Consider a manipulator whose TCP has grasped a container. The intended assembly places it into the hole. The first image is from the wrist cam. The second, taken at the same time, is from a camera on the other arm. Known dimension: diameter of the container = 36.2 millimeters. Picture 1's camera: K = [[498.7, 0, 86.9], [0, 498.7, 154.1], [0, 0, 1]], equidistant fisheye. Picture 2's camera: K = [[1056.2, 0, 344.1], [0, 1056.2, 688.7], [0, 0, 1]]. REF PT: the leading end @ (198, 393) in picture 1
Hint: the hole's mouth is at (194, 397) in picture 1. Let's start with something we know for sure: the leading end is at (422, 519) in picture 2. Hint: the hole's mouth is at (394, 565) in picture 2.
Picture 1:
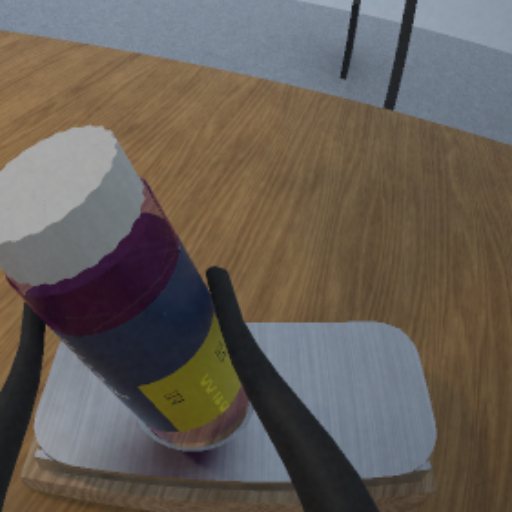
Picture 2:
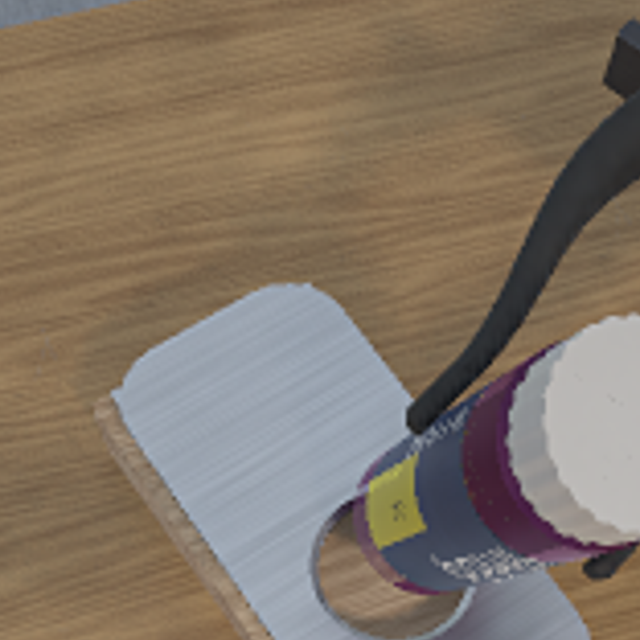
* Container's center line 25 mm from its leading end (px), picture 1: (168, 354)
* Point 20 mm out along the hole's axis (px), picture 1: (196, 365)
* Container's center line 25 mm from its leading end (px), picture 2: (466, 500)
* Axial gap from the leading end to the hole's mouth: 1.55 cm
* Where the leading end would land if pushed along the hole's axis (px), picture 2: (416, 545)
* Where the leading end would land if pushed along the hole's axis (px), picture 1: (196, 417)

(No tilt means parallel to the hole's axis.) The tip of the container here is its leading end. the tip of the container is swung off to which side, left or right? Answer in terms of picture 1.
right

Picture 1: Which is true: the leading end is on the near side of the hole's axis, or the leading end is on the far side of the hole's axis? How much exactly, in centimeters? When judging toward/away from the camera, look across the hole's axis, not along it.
0.79 cm to the near side

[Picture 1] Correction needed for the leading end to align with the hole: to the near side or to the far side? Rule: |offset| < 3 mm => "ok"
Far side

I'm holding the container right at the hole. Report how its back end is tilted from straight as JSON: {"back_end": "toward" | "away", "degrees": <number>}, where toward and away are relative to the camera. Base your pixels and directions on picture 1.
{"back_end": "toward", "degrees": 5}

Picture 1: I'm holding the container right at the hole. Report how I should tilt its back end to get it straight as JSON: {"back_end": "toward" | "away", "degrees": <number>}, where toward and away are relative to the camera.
{"back_end": "away", "degrees": 5}

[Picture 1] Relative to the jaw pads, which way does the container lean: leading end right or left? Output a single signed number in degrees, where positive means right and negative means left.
22
